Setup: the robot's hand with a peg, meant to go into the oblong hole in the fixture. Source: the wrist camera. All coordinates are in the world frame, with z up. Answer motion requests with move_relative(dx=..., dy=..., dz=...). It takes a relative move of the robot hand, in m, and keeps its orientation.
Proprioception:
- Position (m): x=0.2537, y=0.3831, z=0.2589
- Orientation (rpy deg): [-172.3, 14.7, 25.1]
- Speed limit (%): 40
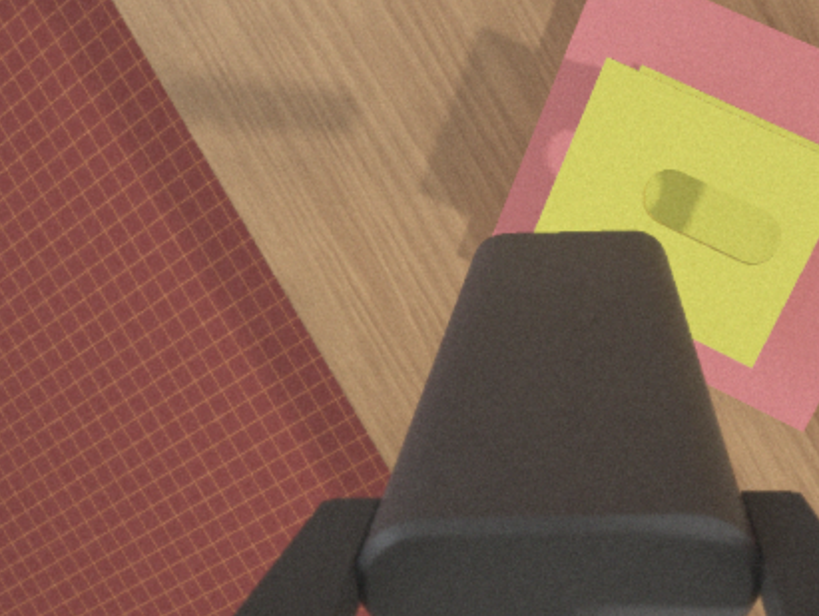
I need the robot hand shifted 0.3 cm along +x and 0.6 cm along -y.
move_relative(dx=0.0030, dy=-0.0060, dz=0.0000)
